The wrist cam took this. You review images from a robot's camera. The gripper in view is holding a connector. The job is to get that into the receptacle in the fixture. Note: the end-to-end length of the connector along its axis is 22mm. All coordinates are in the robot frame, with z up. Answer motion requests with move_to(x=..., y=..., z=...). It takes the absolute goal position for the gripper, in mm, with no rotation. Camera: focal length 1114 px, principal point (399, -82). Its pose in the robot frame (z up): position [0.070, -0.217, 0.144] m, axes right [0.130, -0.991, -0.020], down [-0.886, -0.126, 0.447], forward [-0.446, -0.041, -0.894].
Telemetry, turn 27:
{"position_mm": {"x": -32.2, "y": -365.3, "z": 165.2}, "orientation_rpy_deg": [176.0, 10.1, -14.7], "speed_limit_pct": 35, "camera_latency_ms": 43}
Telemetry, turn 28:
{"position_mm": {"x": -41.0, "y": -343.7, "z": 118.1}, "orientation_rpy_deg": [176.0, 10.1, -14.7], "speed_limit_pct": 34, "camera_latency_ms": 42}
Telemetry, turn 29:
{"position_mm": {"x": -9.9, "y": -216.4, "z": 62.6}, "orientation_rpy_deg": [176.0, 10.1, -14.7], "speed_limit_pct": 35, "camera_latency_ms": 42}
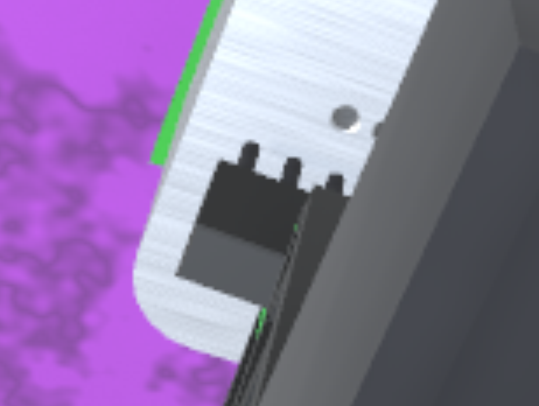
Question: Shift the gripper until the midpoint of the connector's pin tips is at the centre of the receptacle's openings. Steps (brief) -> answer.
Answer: Now at {"x": -9.9, "y": -216.4, "z": 62.6}
Move by {"x": 3.3, "y": -10.1, "z": -3.5}
x: -9.9 + 3.3 = -6.6
y: -216.4 - 10.1 = -226.5
z: 62.6 - 3.5 = 59.1
=> move_to(x=-6.6, y=-226.5, z=59.1)

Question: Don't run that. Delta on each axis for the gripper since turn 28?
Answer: {"x": 31.1, "y": 127.3, "z": -55.5}

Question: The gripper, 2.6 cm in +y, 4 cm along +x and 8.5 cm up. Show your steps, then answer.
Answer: Now at {"x": -9.9, "y": -216.4, "z": 62.6}
Move by {"x": 40.0, "y": 26.0, "z": 85.0}
x: -9.9 + 40.0 = 30.1
y: -216.4 + 26.0 = -190.4
z: 62.6 + 85.0 = 147.6
=> move_to(x=30.1, y=-190.4, z=147.6)

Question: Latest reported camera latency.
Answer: 42 ms
